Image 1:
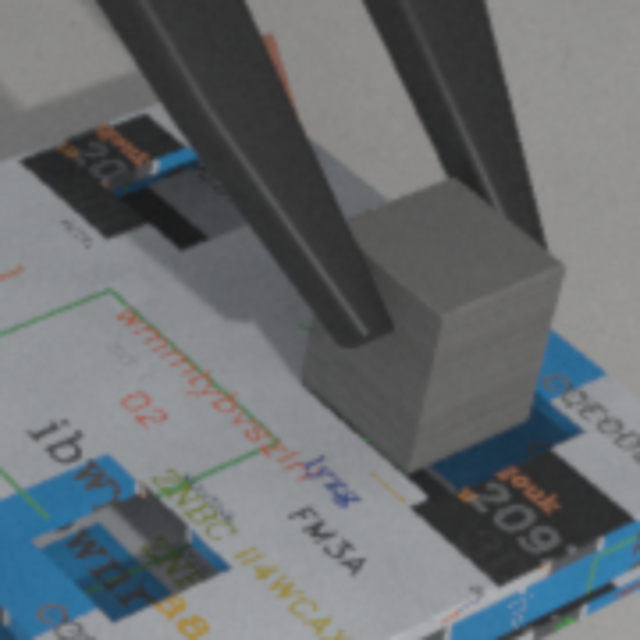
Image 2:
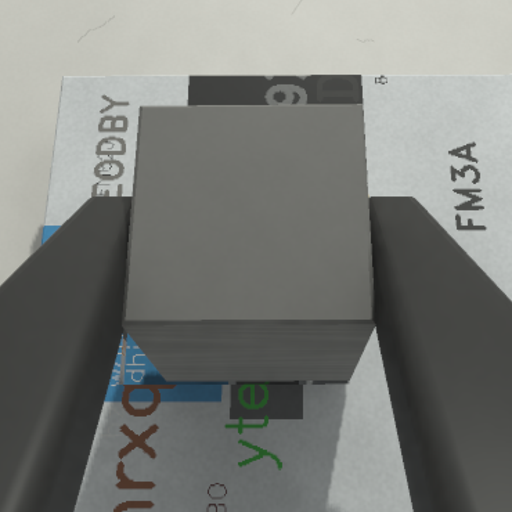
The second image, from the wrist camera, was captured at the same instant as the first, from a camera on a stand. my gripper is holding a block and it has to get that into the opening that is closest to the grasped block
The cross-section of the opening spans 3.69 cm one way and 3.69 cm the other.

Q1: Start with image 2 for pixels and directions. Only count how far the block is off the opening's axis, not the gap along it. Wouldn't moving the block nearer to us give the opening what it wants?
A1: No
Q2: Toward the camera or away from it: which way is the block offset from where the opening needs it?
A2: Toward
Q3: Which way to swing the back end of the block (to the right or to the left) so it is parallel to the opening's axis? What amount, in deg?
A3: 0°
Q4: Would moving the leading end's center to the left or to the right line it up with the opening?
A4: Left
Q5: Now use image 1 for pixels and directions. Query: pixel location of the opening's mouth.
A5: [441, 407]
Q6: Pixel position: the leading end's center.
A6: [412, 400]
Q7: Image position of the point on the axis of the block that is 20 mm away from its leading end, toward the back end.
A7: [431, 317]
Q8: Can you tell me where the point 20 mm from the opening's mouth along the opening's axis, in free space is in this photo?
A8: [458, 323]
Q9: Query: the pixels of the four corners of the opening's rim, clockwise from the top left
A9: [298, 383], [447, 318], [587, 432], [435, 503]
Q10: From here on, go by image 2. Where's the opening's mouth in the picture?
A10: [236, 273]
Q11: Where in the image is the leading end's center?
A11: [258, 293]
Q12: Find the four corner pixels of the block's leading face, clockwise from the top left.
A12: [178, 215], [339, 214], [346, 378], [170, 378]
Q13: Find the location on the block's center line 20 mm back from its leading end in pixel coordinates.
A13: [254, 253]
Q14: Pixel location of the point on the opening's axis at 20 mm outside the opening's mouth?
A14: [229, 233]
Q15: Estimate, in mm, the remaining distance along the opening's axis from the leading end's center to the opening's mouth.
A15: 1 mm
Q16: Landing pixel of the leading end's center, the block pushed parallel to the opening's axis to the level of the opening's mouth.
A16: [258, 294]
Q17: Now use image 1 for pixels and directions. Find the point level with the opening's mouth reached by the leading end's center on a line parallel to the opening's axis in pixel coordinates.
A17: [412, 403]
